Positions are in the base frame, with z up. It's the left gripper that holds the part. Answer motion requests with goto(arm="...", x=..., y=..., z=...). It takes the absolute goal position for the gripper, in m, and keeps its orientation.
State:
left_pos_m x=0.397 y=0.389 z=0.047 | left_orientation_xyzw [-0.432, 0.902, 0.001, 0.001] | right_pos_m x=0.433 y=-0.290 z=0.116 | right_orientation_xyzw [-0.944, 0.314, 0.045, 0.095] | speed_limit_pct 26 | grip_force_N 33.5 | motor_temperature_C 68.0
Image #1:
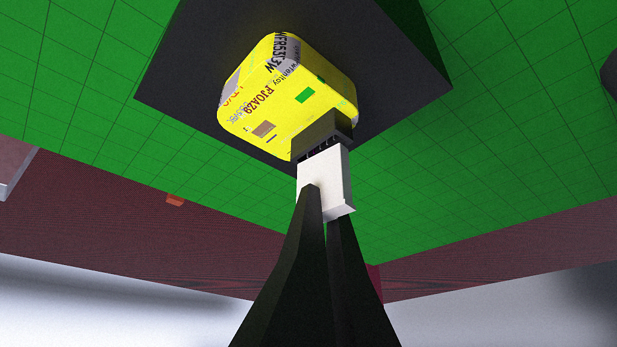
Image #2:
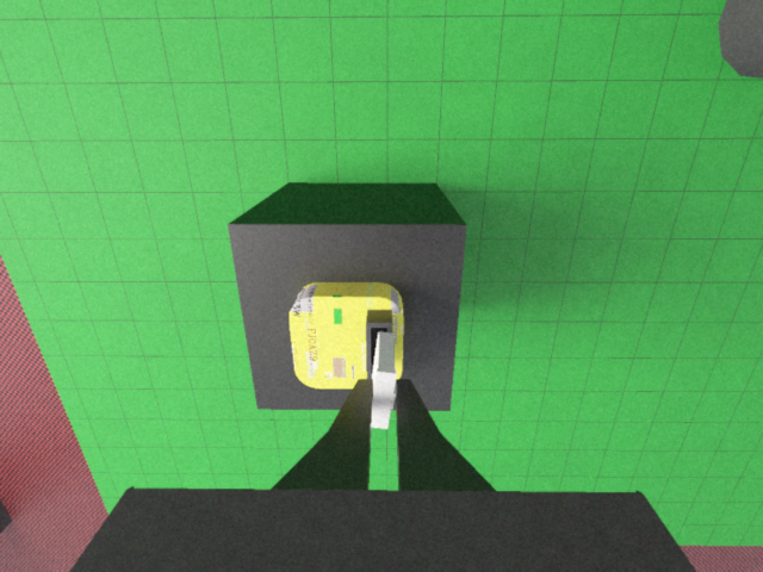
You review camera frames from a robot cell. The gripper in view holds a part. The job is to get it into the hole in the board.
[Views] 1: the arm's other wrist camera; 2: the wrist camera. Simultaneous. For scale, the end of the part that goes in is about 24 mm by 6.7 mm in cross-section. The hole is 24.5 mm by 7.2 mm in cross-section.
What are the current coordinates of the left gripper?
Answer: x=0.397 y=0.389 z=0.047

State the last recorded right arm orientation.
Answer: [-0.944, 0.314, 0.045, 0.095]

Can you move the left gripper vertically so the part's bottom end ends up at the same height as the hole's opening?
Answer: goto(arm="left", x=0.397, y=0.389, z=0.045)
